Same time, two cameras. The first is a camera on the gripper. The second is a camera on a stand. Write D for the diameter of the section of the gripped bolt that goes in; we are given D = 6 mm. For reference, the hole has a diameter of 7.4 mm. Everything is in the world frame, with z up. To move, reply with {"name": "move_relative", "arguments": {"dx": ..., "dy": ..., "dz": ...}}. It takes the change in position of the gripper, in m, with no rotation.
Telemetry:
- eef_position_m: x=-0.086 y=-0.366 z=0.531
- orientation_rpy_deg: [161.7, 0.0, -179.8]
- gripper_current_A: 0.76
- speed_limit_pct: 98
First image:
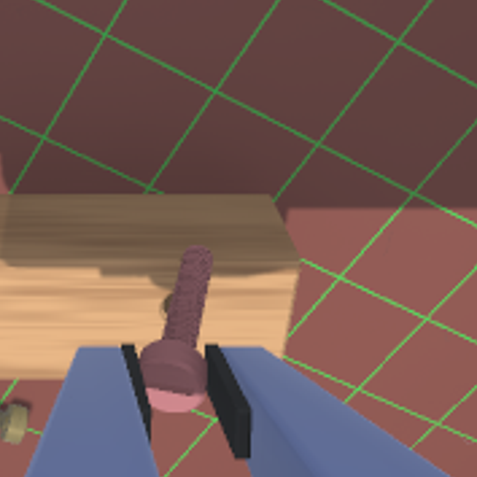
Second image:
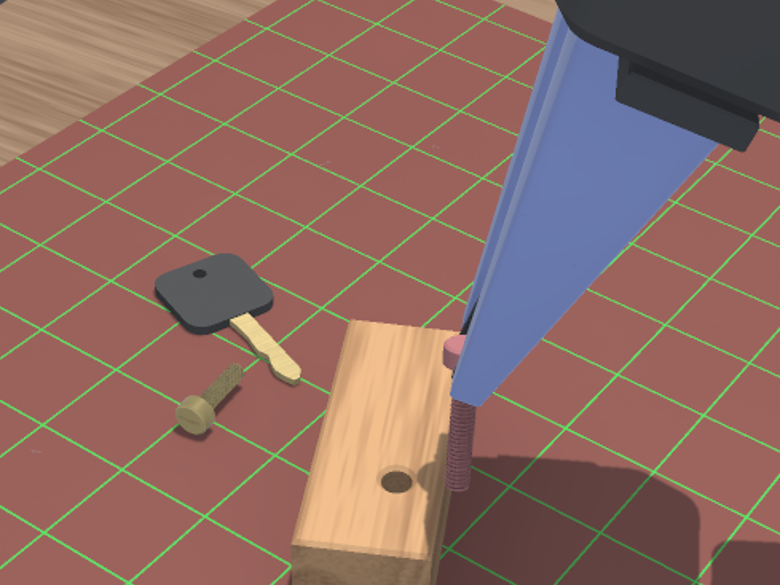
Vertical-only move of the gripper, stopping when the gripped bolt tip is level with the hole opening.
{"name": "move_relative", "arguments": {"dx": 0.000, "dy": 0.000, "dz": -0.002}}
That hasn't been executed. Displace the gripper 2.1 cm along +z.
{"name": "move_relative", "arguments": {"dx": 0.000, "dy": 0.000, "dz": 0.021}}
